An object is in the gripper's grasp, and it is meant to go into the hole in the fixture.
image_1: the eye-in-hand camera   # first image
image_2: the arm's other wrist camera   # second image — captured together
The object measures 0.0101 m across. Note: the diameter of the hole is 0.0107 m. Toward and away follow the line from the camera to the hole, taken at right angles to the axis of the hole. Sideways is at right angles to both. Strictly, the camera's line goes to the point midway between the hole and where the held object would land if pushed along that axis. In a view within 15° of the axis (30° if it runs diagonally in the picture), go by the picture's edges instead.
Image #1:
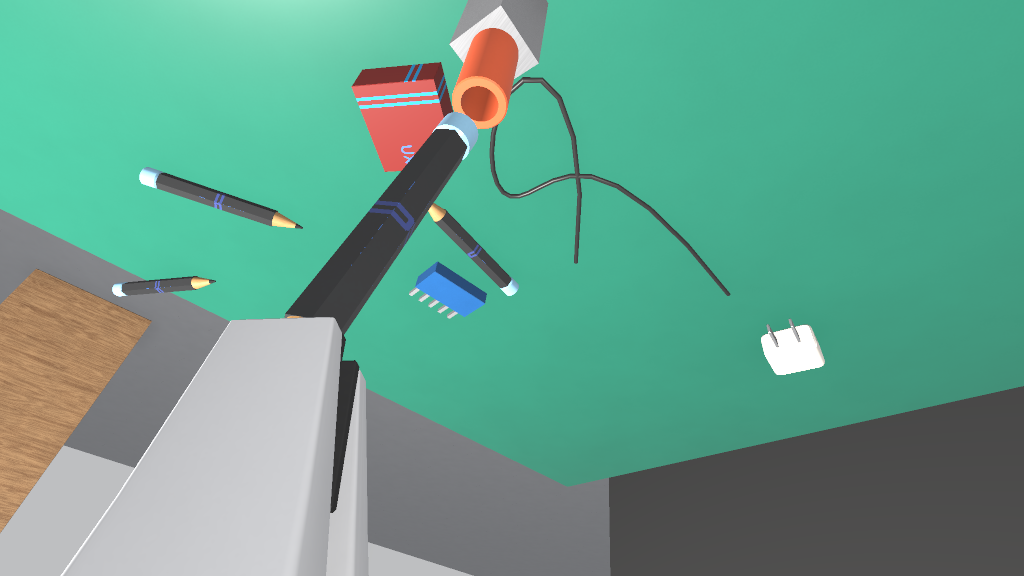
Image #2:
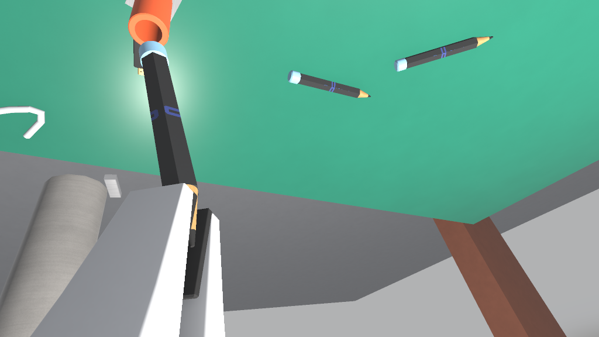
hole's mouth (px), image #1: (479, 104)
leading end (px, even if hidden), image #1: (461, 129)
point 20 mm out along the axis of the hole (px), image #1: (467, 145)
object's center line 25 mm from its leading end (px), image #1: (422, 181)
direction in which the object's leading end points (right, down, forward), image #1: [0.29, -0.69, 0.67]
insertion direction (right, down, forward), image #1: [0.11, -0.76, 0.64]
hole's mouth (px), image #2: (148, 32)
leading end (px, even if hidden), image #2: (152, 51)
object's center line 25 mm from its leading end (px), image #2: (160, 89)
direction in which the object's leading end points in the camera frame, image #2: [-0.37, -0.77, 0.52]
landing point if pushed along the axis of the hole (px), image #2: (155, 32)
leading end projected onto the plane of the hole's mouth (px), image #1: (470, 100)
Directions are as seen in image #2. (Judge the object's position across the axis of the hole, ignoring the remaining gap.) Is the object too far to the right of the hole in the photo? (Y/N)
Y
